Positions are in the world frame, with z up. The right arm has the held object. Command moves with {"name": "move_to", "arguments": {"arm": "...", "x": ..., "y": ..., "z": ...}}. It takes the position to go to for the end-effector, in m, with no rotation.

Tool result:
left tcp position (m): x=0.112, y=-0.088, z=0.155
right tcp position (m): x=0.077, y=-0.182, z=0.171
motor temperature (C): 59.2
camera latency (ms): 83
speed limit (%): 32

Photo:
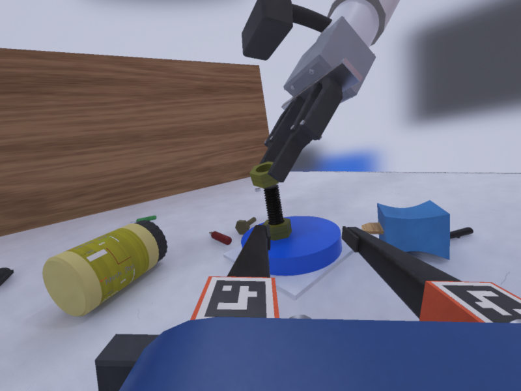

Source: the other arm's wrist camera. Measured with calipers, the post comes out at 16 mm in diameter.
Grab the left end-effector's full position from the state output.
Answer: x=0.112, y=-0.088, z=0.155
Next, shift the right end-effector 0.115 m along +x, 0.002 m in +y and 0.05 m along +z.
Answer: {"name": "move_to", "arguments": {"arm": "right", "x": 0.192, "y": -0.180, "z": 0.221}}
